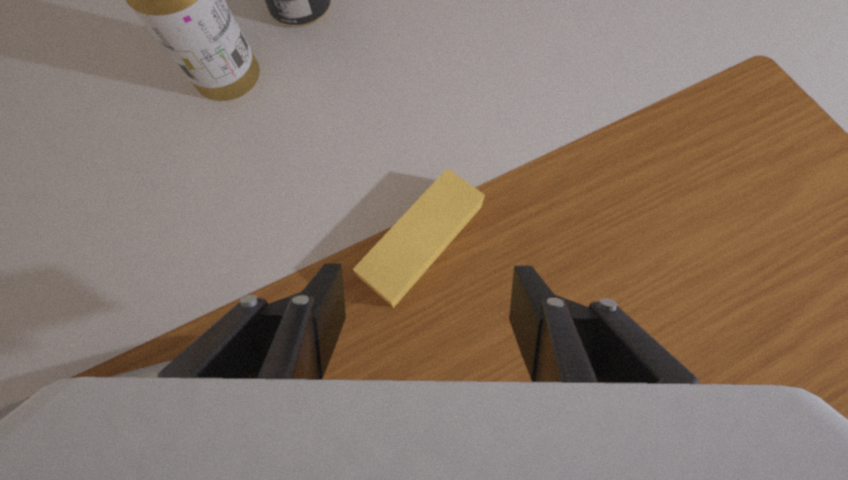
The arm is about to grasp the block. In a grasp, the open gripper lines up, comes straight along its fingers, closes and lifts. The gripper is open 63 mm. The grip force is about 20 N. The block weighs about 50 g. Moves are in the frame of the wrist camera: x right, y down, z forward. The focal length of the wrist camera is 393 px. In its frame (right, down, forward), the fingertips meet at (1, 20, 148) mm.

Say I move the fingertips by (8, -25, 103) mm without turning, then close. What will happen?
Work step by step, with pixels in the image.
Open fingertips: (388, 231) and (487, 232)
Their height above the table: 15 mm
Way in: a finger hits the block at (376, 258).
Answer: A finger hits the block on the way in.
